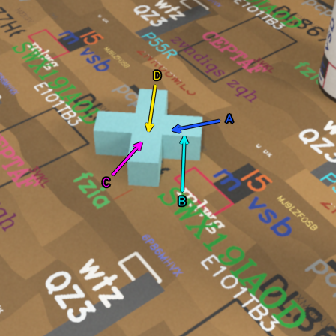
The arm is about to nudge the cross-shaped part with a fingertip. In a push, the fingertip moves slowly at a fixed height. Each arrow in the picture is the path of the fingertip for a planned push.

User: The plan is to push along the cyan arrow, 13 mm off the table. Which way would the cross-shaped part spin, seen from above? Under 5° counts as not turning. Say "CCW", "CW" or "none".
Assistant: CCW
